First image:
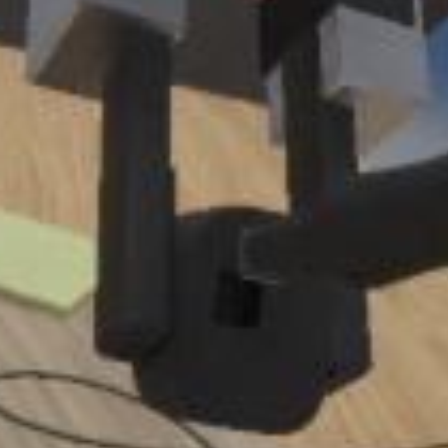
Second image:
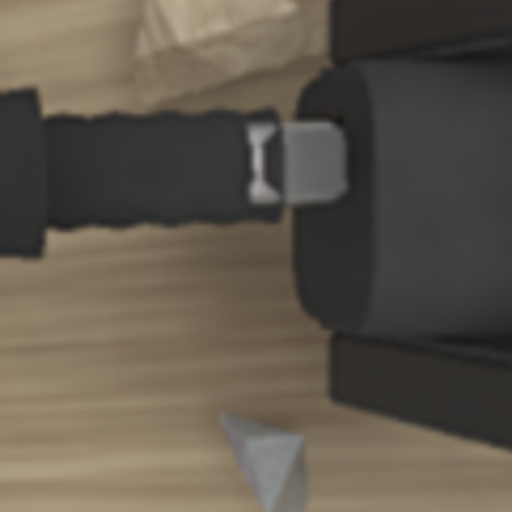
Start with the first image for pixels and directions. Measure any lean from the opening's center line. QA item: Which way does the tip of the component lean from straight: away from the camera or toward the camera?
The tip leans 3° toward the camera.

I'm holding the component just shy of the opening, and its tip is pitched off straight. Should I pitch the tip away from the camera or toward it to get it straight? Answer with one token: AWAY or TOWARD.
AWAY

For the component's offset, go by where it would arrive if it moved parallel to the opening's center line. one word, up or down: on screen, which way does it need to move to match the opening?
down

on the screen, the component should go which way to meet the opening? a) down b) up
a

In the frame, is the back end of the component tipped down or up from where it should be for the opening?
up

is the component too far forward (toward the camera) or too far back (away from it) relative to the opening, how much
too far back, 2.3 mm
